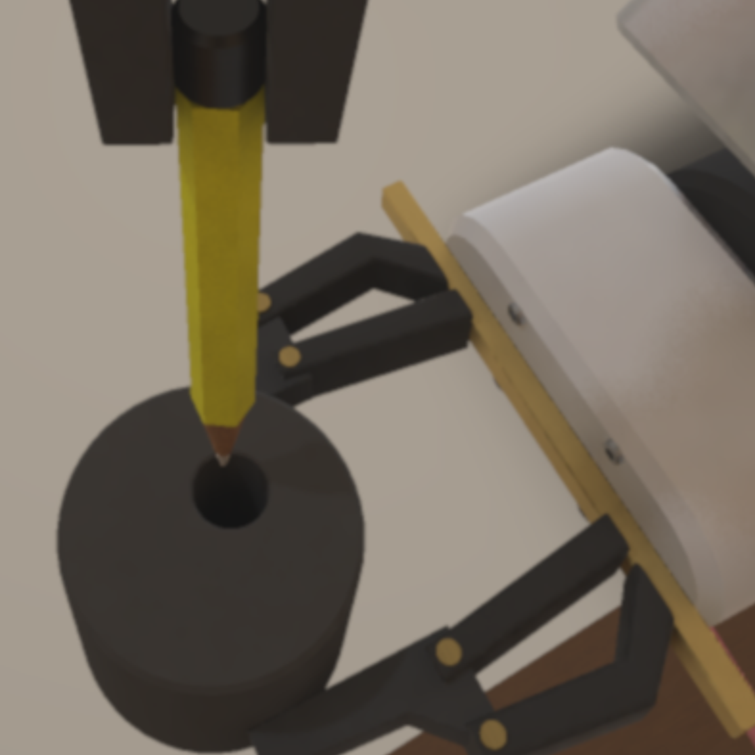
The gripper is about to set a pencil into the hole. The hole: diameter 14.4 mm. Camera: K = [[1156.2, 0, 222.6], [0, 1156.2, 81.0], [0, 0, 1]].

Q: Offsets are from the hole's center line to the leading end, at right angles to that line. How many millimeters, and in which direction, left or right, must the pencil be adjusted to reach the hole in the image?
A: 1.4 mm, right
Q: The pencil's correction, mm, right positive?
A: 1.4 mm
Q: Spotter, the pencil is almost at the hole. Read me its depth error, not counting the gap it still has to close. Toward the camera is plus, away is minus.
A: -3.0 mm
